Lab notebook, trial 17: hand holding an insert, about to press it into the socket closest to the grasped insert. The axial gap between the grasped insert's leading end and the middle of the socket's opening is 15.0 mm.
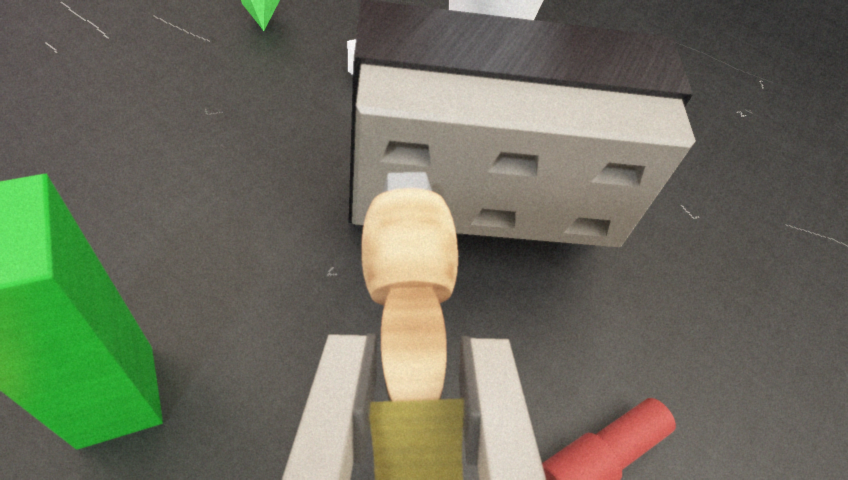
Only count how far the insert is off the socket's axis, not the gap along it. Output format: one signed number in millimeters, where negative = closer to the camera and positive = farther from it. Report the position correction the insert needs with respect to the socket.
5.7
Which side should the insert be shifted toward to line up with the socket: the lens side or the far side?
the far side
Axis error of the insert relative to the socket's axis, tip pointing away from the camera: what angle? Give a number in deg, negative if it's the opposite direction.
-3
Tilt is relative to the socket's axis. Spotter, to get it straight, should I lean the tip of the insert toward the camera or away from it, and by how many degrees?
Away from the camera, 3°
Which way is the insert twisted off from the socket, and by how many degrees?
Counterclockwise, 6°
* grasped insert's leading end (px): (406, 181)
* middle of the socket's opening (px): (407, 153)
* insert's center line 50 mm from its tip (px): (414, 368)
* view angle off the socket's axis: 47°
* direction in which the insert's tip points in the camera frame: [-0.04, -0.86, 0.51]
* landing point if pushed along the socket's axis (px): (408, 139)
